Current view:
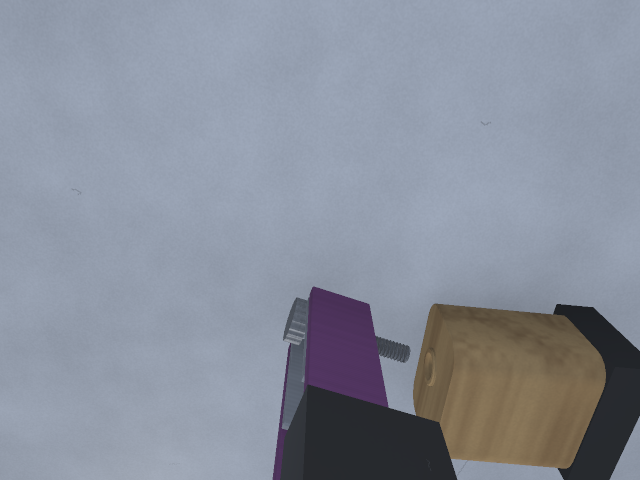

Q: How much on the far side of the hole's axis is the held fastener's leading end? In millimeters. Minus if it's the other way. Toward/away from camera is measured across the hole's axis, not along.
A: -0.8

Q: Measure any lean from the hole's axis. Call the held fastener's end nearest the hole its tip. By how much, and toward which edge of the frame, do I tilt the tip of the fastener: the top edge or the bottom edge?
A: 11.0° toward the top edge

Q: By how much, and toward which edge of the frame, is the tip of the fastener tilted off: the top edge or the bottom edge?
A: 11.0° toward the bottom edge

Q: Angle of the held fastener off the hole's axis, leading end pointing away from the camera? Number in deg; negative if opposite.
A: +9.0

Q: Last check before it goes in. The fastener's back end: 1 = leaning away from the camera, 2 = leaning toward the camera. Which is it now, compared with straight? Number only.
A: 2

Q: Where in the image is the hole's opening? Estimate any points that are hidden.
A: [428, 366]

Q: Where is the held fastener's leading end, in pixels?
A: [406, 354]

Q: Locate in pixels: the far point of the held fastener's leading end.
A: [403, 354]

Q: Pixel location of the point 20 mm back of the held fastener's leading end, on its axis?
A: [350, 337]

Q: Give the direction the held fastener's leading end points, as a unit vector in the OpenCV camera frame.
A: [0.94, 0.31, 0.12]

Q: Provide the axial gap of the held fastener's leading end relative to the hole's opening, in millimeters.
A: 7.5 mm

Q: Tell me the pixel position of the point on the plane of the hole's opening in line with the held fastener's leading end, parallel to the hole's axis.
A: [429, 356]
